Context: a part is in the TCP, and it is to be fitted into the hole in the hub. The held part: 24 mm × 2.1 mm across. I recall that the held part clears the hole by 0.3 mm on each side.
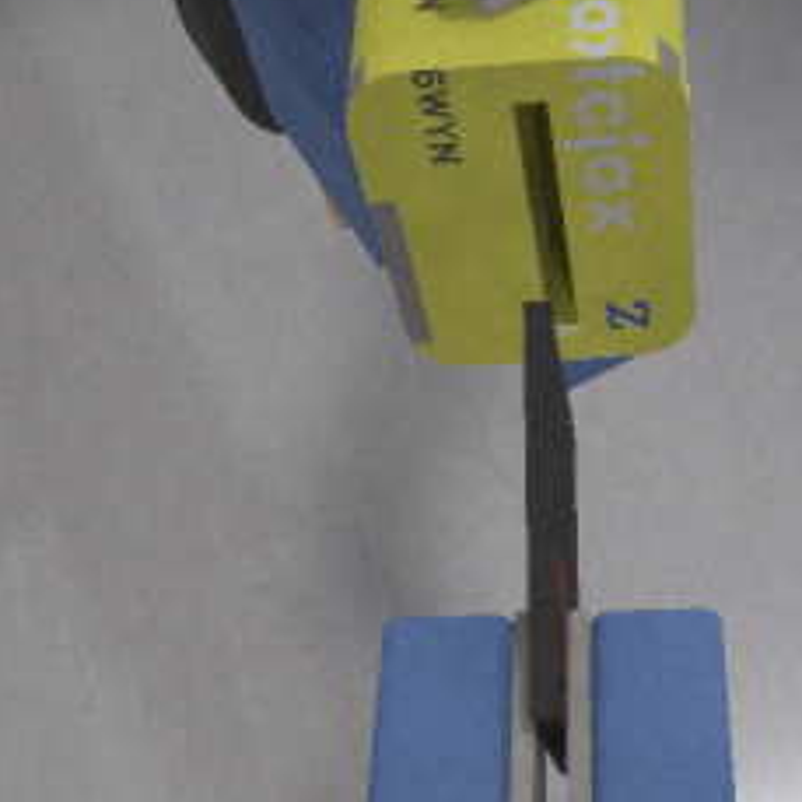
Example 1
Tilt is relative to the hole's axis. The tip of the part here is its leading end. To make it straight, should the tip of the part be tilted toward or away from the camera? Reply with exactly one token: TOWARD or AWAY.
AWAY
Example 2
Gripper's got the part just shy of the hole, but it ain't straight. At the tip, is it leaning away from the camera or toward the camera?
Toward
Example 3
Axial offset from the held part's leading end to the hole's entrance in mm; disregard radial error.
14.9 mm
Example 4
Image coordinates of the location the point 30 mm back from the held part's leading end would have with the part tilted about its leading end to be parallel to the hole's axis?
(553, 686)
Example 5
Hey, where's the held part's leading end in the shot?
(551, 371)
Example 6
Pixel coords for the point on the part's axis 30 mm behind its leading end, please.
(558, 725)
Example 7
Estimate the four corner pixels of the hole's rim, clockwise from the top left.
(511, 103), (547, 101), (578, 324), (549, 326)
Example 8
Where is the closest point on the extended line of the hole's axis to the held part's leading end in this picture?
(549, 354)
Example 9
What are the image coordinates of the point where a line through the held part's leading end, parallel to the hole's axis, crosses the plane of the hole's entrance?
(550, 242)
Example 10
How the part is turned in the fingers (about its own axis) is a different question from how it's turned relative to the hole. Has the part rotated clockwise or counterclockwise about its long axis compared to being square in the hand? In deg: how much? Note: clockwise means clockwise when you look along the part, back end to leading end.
counterclockwise, 1.4 degrees
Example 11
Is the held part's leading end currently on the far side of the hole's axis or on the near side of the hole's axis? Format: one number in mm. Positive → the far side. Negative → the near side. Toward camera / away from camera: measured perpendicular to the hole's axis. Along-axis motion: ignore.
2.0
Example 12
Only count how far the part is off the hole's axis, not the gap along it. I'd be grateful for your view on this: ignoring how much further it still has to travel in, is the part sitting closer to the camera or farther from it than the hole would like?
farther
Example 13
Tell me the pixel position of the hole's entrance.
(548, 224)
